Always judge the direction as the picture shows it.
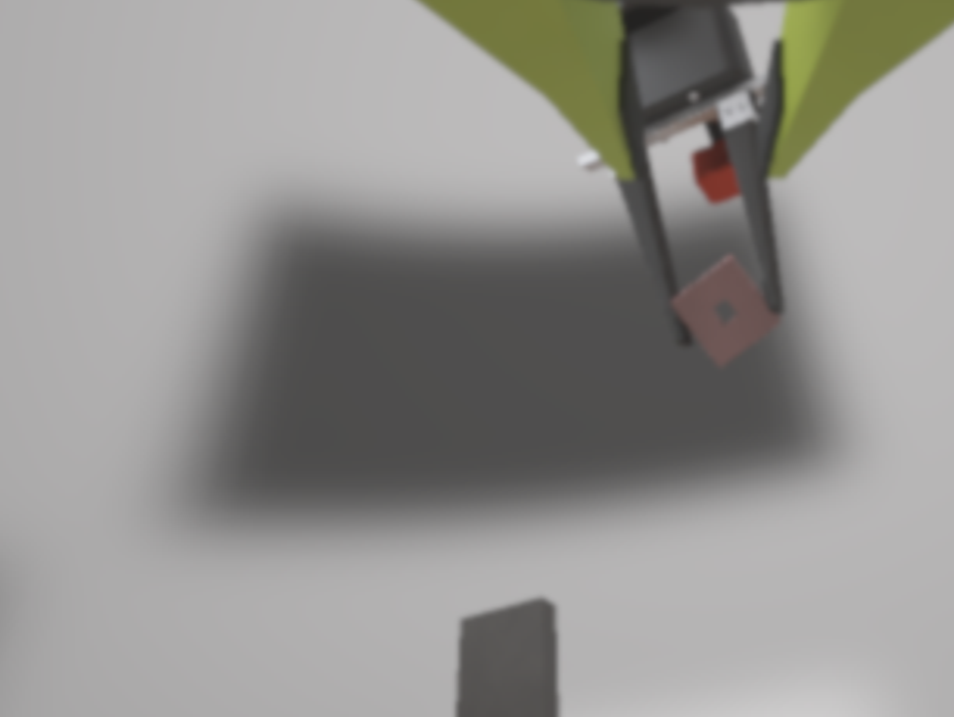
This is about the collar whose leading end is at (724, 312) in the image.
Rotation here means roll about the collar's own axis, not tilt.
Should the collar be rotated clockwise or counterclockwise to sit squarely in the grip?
Clockwise
